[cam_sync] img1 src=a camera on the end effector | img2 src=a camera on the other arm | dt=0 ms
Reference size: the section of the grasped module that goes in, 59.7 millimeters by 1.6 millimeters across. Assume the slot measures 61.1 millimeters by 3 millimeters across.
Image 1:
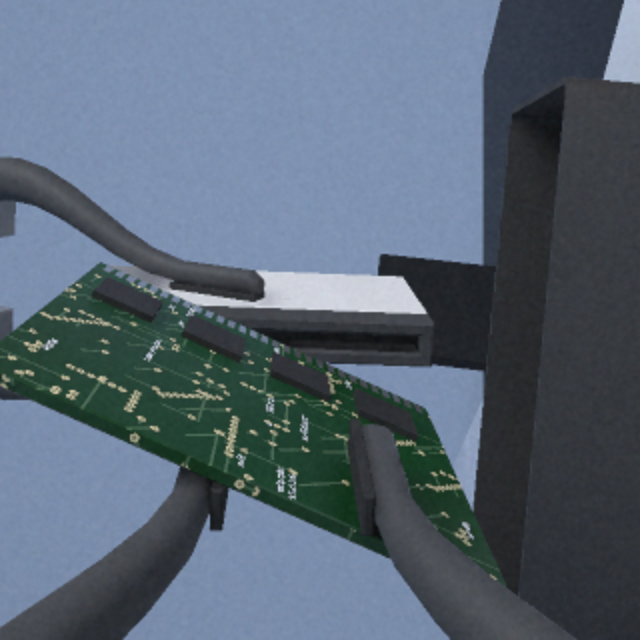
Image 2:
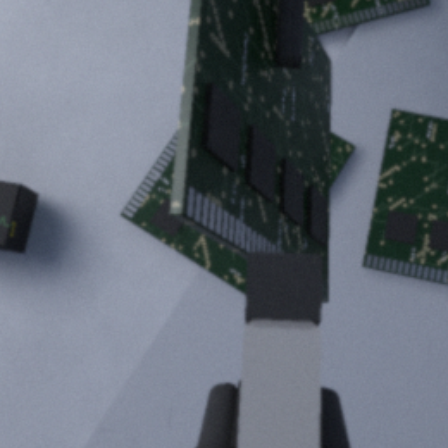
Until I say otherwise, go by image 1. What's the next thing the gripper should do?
Roll the grasped module 22° counterclockwise, as seen from its rear end. Move the grasped module 3 mm left and 2 mm to the far side. Then guide it straight in.

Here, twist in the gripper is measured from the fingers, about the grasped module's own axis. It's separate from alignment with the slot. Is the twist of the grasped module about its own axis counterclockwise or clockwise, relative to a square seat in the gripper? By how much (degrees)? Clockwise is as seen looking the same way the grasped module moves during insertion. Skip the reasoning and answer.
clockwise, 22°

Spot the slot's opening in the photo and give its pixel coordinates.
(245,338)

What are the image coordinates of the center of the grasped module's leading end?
(262,339)

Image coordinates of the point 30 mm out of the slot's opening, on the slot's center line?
(233,399)

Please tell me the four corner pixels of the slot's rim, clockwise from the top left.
(70,323), (419,337), (419,353), (70,340)

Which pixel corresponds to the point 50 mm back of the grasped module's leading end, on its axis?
(245,472)

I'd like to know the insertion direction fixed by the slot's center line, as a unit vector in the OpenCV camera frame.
[-0.01, -0.06, 1.00]

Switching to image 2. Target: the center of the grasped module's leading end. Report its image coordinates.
(267,269)

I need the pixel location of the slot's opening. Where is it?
(277,305)

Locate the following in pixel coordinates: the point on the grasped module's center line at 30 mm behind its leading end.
(275,97)

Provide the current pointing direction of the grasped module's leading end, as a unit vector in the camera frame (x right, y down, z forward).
[-0.04, 0.94, -0.35]

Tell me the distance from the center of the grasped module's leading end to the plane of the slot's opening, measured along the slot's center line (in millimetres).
6 mm

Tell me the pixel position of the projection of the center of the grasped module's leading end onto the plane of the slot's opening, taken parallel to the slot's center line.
(266,308)

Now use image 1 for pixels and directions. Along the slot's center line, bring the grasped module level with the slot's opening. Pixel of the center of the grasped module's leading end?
(263,329)
